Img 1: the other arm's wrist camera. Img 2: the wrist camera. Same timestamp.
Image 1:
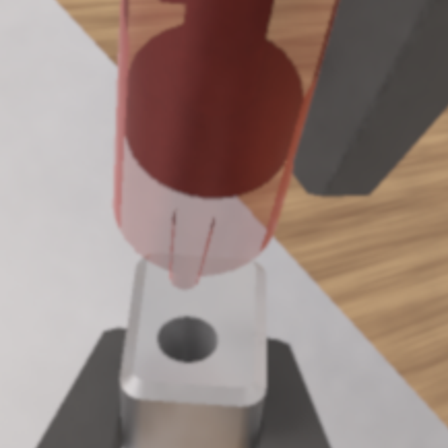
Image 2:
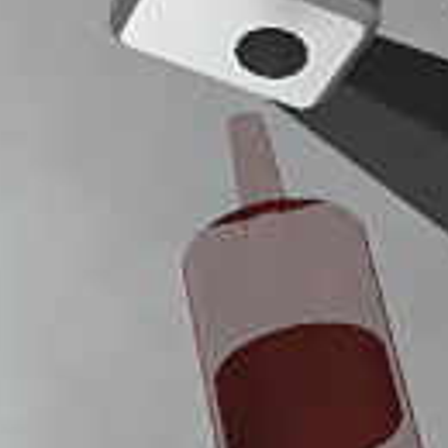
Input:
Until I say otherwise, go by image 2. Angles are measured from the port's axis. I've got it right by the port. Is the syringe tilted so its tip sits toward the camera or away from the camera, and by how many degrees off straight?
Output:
Tip toward the camera, 2°
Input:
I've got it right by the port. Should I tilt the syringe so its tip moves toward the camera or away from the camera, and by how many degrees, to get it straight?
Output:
Tip away from the camera, 2°
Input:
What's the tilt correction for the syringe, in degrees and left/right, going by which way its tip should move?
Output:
15° right
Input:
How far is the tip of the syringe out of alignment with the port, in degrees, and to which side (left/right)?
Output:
15 degrees, left
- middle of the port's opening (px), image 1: (187, 339)
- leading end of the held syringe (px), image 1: (184, 276)
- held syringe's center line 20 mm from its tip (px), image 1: (201, 173)
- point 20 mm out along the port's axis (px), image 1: (194, 213)
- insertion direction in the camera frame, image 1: [-0.04, 0.76, 0.65]
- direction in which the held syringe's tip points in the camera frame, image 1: [-0.09, 0.56, 0.82]
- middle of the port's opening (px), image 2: (271, 53)
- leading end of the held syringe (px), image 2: (245, 123)
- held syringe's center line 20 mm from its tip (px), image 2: (285, 302)
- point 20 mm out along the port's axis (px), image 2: (253, 215)
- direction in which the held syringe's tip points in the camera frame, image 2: [-0.23, -0.80, 0.55]
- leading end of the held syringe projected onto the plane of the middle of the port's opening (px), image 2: (254, 53)
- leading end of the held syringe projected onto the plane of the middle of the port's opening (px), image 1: (181, 329)
